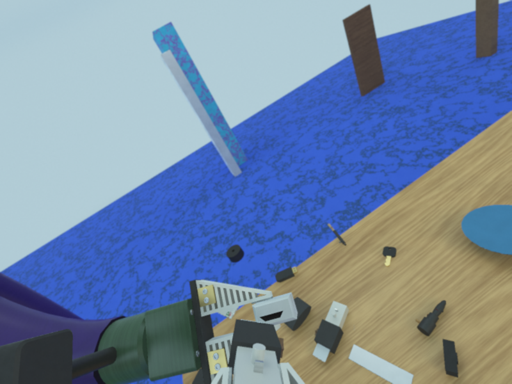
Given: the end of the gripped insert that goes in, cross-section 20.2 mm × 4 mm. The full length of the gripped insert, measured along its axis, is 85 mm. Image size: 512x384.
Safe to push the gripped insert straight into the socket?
Not yet. Swing the gripped insert's rear end 12° left and 13° toward the top of the picture, pivoting on its tip. Twist it 24° counterclockwise, as seen from its rear end. Shift the gripped insert 14 mm right and 4 mm toward the top of the picture. Then slide it straight in.

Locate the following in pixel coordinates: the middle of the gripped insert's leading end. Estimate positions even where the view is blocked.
[252, 323]

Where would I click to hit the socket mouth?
[271, 316]

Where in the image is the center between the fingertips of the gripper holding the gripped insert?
[255, 371]

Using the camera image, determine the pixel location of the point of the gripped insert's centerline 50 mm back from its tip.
[254, 360]

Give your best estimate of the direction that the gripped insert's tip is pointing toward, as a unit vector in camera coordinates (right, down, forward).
[-0.04, 0.12, 0.99]

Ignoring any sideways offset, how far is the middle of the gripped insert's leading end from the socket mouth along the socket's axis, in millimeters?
Can't tell exactly from nearly end-on: probably 0 to 20 mm. A look from the side would settle it.

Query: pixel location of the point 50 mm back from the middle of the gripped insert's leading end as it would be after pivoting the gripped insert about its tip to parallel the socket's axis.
[236, 338]

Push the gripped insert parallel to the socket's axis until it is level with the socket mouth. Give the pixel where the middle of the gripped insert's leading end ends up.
[254, 321]
